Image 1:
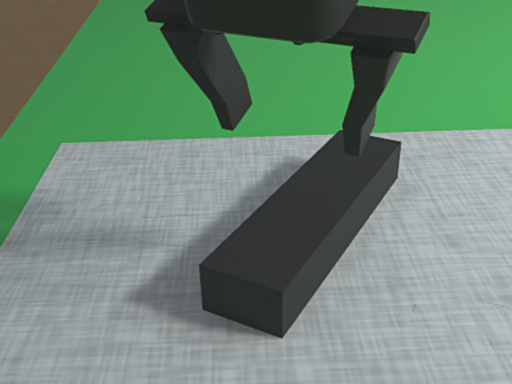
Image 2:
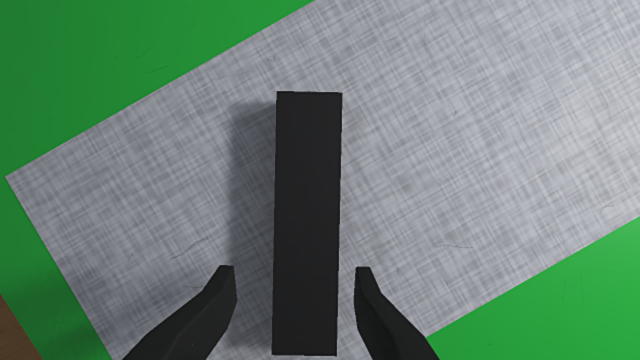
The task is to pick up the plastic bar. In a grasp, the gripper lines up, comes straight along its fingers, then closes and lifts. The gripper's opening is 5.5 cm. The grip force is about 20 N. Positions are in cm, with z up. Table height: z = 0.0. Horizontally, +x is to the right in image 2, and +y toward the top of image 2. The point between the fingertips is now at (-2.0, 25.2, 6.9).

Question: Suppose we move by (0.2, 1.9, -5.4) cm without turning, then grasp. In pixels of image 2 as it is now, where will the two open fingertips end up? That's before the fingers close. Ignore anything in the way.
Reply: (261, 223) and (347, 224)

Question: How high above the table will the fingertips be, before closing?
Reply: 1.6 cm

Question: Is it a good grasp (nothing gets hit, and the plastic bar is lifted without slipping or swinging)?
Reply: Yes

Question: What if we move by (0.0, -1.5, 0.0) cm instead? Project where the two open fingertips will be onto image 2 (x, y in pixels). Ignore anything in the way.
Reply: (235, 317) and (354, 318)

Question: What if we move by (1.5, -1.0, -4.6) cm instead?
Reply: (280, 272) and (369, 273)

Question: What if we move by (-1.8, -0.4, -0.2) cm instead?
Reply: (198, 291) and (315, 292)
